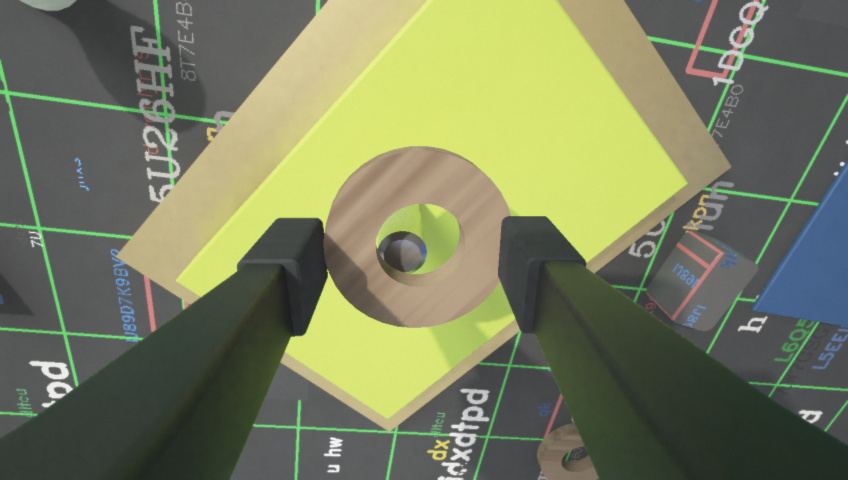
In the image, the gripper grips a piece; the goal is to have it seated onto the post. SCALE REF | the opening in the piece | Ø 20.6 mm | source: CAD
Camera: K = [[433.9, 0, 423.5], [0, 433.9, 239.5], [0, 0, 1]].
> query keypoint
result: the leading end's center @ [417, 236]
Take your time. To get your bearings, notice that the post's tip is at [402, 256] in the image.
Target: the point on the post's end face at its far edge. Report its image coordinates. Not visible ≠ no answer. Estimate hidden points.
[404, 272]

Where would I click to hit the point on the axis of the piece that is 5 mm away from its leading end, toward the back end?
[420, 243]

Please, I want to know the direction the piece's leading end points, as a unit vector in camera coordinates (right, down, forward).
[-0.12, -0.37, 0.92]

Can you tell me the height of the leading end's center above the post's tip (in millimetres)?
2.9 mm

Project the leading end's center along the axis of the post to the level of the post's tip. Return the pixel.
[417, 231]

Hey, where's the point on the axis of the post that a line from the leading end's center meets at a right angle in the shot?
[402, 262]

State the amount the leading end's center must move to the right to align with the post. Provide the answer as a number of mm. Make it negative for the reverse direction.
-4.3

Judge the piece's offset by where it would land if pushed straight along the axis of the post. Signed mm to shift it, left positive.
4.3 mm

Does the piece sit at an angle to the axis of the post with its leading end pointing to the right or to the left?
Left

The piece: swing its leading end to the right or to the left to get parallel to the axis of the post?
Right

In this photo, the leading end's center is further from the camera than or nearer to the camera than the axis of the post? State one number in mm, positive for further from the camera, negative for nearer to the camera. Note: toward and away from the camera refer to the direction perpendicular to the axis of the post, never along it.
-6.8

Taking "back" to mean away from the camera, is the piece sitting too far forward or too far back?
too far forward

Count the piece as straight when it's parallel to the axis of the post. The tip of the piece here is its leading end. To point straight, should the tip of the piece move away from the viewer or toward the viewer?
toward

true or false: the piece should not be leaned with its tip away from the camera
true
